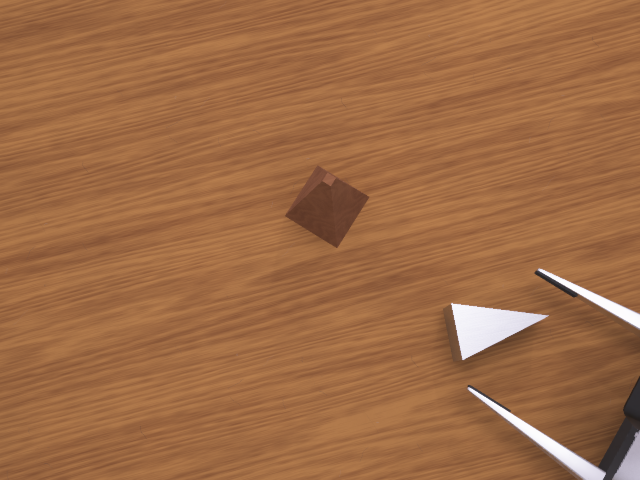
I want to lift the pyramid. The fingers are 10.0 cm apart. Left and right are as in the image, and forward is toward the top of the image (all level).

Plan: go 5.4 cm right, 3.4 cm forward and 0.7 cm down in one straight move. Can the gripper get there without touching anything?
Yes
